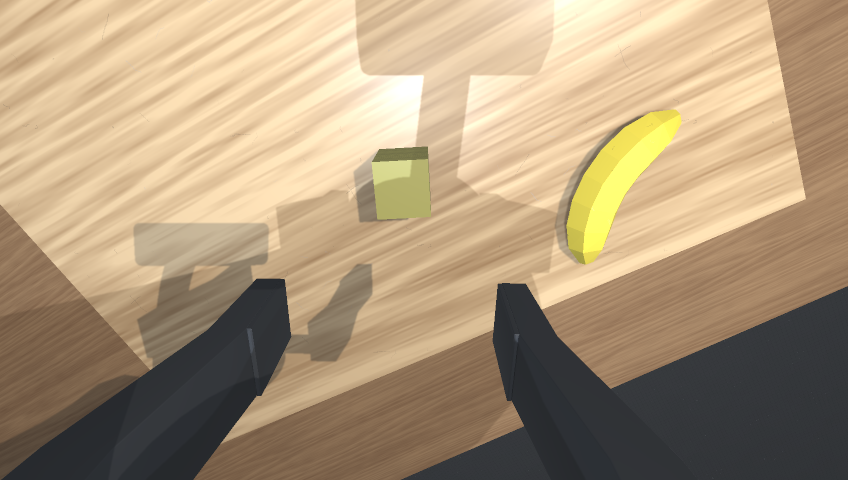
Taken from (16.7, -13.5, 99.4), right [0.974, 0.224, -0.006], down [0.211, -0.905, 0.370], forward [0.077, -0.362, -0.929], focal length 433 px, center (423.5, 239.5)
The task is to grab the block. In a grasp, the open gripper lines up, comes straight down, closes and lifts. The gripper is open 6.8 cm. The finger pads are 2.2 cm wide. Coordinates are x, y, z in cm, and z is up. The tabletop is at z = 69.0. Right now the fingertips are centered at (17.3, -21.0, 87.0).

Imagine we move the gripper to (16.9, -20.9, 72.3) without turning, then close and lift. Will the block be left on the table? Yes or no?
No
